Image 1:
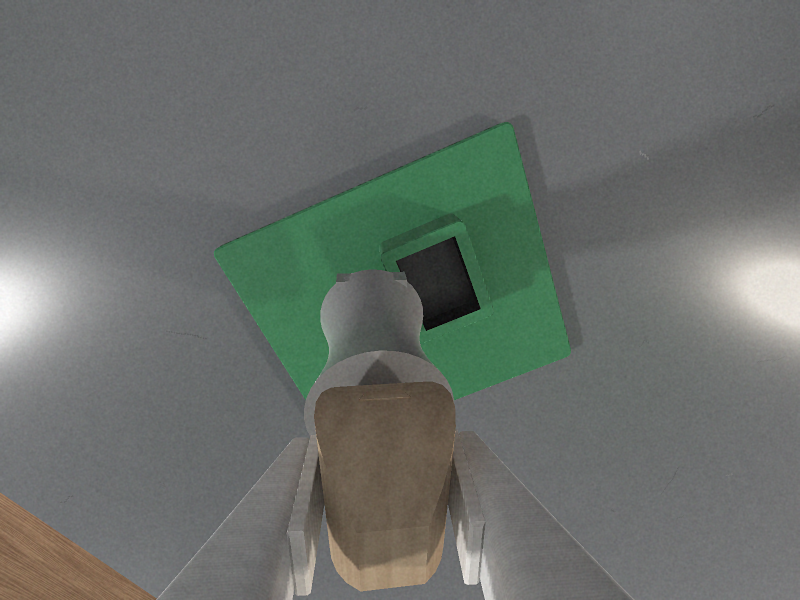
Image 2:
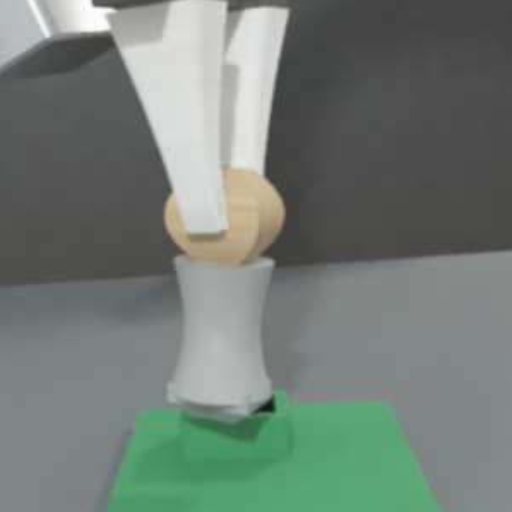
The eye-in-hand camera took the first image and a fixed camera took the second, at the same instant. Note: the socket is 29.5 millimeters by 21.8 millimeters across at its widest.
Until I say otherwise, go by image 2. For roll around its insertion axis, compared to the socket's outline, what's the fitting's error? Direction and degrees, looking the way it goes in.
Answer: Clockwise 23°
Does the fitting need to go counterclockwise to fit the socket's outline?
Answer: Yes
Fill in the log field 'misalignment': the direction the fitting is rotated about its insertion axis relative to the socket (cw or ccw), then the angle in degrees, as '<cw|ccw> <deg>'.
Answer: cw 23
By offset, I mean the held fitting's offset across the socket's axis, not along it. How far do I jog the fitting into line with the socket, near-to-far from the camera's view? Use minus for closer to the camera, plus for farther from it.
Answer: +24.3 mm
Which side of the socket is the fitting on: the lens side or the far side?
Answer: the lens side
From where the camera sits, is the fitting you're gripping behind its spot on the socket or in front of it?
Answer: In front
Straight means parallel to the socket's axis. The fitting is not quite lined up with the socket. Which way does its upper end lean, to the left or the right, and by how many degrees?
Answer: To the right, 5°
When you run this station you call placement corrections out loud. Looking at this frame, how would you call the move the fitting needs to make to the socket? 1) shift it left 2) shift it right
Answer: 2
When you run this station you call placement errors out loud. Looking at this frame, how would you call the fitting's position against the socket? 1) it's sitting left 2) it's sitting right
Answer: 1
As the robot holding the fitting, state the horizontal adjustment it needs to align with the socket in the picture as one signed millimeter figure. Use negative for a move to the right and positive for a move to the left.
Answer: -5.5 mm
